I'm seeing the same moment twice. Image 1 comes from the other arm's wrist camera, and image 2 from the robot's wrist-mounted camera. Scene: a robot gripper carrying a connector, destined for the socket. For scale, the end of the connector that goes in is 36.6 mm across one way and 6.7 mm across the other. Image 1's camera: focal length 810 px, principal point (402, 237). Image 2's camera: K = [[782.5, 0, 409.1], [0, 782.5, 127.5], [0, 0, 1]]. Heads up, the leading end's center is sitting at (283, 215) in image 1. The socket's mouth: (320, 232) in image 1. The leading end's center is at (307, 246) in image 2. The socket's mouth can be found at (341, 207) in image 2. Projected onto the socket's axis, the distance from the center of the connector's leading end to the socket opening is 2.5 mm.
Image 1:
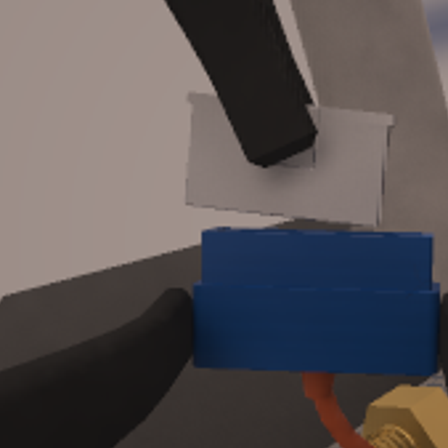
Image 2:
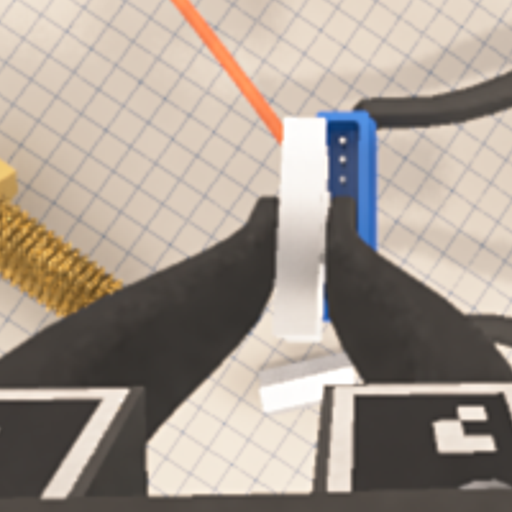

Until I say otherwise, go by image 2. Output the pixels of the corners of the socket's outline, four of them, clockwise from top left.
(325, 120), (359, 120), (358, 300), (322, 300)
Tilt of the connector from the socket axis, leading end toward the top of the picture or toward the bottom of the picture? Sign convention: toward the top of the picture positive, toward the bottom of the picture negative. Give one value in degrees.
-5
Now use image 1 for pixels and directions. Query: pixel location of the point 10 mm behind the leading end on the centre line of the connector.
(288, 162)
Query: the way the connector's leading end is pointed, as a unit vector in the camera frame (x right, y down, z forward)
[-0.11, 0.99, 0.11]
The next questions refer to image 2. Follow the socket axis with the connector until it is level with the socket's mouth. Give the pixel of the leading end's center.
(308, 247)
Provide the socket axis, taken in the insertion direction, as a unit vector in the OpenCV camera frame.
[-0.03, 0.27, 0.96]
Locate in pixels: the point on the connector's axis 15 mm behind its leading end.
(302, 229)
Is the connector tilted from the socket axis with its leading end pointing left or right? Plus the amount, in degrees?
Left, 2 degrees
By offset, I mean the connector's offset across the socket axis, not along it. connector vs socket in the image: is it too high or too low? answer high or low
low
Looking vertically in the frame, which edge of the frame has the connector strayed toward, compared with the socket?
The bottom edge
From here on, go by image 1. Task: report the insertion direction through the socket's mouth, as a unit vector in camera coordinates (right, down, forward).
[-0.02, 1.00, 0.08]
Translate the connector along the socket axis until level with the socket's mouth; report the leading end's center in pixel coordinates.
(283, 228)
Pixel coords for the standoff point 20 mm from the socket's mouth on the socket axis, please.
(322, 120)
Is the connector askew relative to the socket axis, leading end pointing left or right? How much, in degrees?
Left, 5 degrees
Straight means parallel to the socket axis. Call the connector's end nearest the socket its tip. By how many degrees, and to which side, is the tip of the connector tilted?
5° to the left
